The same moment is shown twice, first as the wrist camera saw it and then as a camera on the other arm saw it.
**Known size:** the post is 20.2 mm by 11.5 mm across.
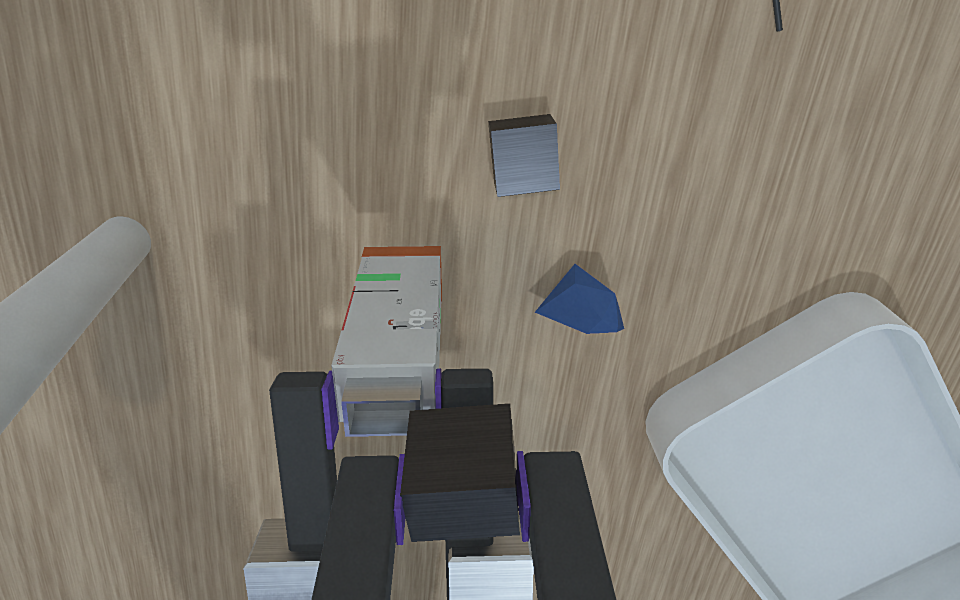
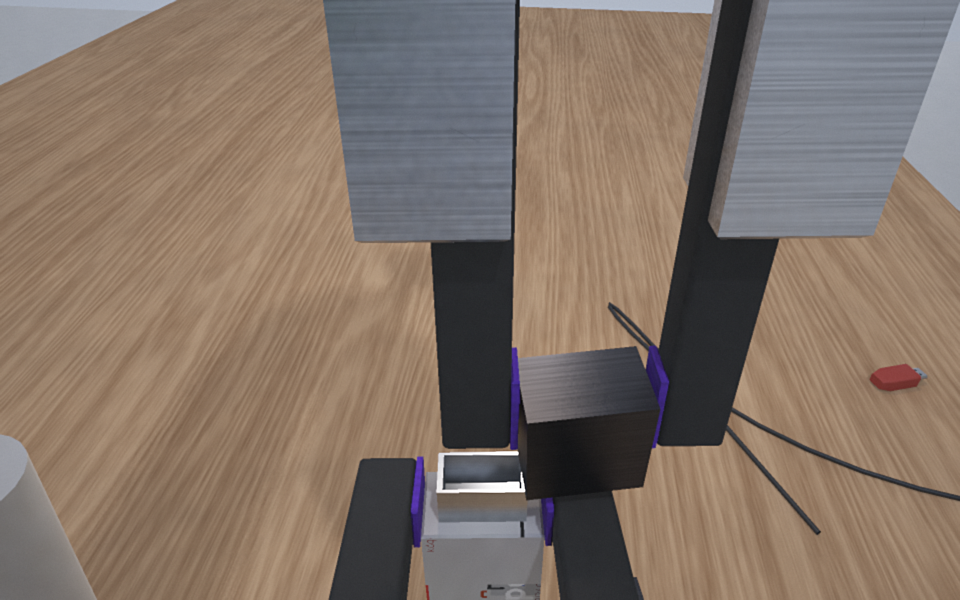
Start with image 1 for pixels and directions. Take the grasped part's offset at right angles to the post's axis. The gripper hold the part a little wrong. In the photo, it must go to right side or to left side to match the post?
Left side
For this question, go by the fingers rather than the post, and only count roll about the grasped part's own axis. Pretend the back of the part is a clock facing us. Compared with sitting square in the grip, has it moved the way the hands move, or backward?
It has moved backward, 6°.
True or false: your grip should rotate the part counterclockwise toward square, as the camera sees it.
False
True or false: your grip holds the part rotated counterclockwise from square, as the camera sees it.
True
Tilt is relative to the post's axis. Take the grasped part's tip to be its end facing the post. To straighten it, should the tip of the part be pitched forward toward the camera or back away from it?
The tip should be pitched back away from the camera.
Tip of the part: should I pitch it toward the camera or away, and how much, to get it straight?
Away, 7°
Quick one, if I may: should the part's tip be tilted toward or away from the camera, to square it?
Away
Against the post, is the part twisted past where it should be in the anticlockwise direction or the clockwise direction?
anticlockwise
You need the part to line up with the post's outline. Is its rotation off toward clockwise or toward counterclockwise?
It's off toward counterclockwise.
